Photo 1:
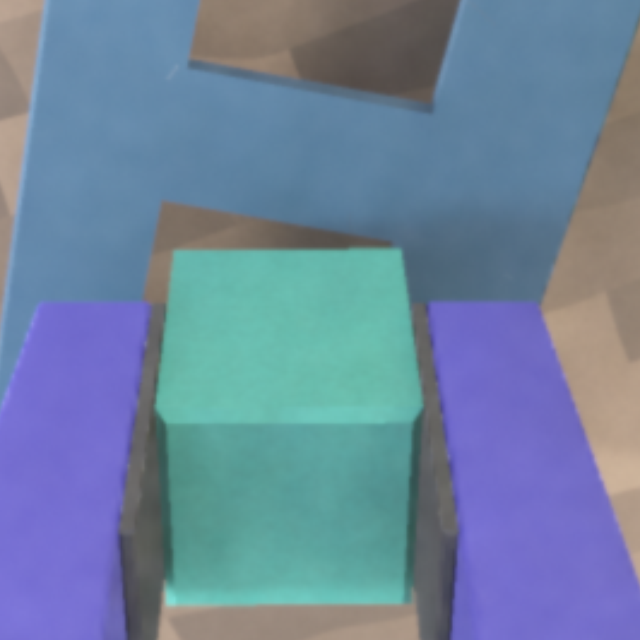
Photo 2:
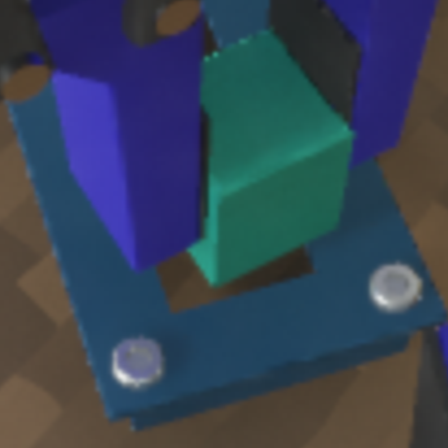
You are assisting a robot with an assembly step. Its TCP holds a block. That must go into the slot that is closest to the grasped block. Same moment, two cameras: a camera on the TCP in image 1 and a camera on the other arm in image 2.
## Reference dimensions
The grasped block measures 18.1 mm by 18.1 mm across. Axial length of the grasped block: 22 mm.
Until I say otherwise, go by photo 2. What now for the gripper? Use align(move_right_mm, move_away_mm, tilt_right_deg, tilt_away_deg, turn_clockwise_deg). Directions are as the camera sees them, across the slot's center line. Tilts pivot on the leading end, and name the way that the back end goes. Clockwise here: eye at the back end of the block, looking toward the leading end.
align(-2.1, -1.6, 0, -1, 12)
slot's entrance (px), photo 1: (256, 318)
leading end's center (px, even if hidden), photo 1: (287, 337)
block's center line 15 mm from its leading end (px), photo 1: (288, 454)
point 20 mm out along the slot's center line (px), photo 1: (251, 475)
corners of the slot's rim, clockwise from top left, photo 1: (161, 200), (396, 242), (344, 426), (125, 390)
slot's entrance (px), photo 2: (221, 228)
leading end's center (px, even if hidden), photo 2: (239, 207)
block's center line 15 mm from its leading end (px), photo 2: (244, 139)
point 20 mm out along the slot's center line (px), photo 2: (226, 140)
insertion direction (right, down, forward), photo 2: [0.00, 0.54, 0.84]
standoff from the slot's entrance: 3.0 mm
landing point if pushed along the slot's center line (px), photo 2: (238, 219)
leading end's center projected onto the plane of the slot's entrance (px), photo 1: (287, 317)
